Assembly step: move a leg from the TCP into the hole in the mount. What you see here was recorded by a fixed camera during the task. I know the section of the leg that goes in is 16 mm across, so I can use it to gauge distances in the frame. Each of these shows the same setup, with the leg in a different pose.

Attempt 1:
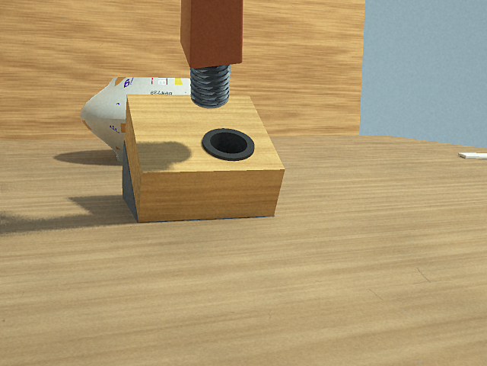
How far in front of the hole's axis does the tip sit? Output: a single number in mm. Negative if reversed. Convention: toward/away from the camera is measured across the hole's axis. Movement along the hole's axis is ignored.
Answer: 6

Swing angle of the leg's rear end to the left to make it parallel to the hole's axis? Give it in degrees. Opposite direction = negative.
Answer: -5

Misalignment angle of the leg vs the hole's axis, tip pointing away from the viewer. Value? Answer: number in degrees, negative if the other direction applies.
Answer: 8
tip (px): (209, 97)

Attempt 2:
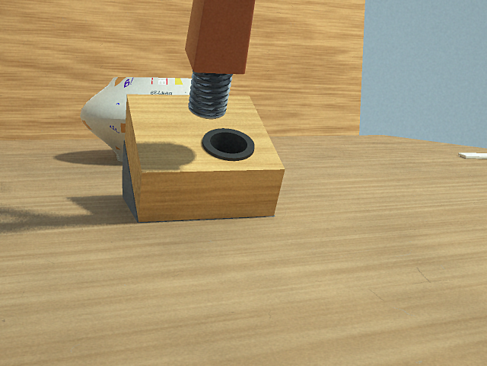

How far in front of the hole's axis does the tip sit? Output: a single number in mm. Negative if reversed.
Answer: 9

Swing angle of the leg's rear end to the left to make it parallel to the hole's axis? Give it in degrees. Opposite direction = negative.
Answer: 1

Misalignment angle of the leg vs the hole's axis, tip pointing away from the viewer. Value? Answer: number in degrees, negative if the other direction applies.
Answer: 0
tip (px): (206, 109)

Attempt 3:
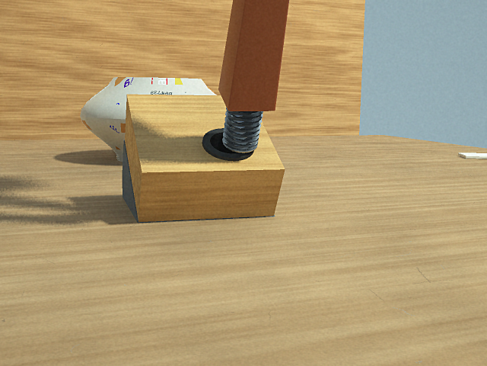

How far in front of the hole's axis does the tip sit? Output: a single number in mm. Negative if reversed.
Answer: 1

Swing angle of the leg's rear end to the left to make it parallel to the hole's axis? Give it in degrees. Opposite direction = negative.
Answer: -2

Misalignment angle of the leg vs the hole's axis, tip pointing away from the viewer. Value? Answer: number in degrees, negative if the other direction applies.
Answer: -2
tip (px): (239, 143)

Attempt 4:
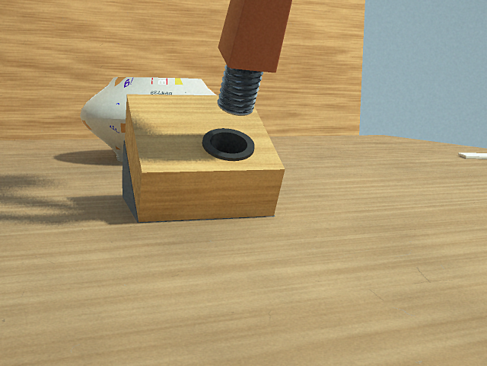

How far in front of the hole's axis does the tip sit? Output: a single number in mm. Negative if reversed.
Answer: 0

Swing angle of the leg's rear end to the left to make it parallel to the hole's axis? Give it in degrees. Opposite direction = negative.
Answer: 4

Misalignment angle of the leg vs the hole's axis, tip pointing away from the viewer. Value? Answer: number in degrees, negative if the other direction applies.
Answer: -3
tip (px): (235, 107)

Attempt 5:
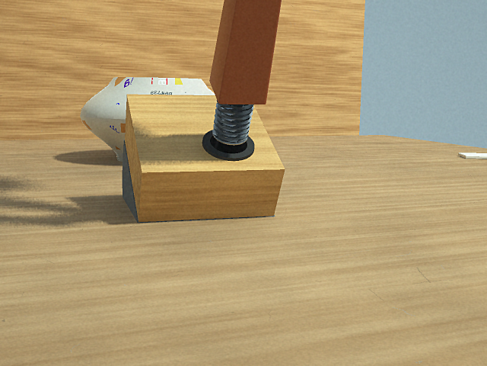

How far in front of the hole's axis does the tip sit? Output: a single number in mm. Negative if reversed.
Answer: 0

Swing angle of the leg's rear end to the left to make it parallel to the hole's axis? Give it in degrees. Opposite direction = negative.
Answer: 0

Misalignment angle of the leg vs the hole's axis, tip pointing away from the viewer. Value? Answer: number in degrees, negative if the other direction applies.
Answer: 0
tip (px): (229, 135)

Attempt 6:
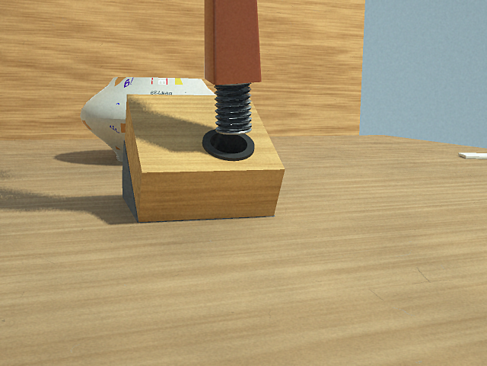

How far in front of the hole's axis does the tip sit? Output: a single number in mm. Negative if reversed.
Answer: 1

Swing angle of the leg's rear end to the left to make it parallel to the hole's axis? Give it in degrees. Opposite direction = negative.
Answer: -11

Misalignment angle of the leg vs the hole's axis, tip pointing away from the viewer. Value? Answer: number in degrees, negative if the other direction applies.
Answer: -19
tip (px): (233, 131)

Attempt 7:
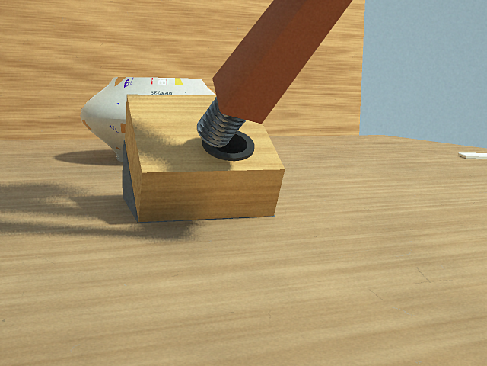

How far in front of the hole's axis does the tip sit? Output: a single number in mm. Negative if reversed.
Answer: 3

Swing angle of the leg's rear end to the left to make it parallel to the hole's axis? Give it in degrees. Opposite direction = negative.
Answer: 22

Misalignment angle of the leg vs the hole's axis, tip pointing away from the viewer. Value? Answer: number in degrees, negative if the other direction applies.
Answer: 10
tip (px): (212, 133)

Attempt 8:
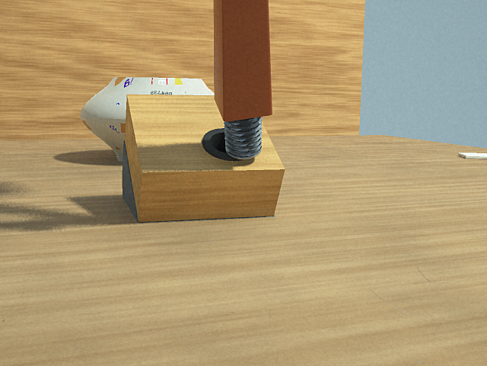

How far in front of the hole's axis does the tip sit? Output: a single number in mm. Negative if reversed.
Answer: 5

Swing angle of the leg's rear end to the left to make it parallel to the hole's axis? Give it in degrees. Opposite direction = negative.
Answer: -10

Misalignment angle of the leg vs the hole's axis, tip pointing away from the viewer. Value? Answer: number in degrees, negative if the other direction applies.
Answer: 2
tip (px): (243, 149)
